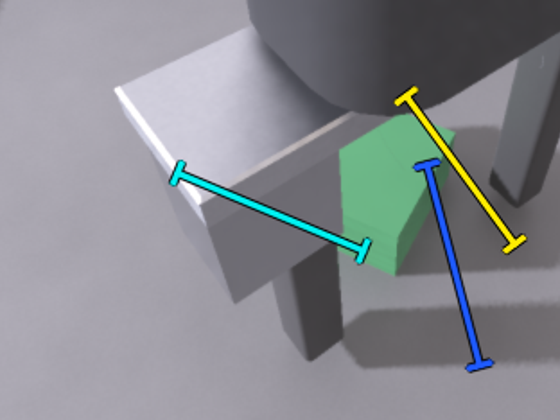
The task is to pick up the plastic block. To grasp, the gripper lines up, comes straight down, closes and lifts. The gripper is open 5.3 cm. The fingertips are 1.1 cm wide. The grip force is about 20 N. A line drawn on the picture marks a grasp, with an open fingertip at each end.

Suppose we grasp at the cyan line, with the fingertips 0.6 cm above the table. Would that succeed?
No
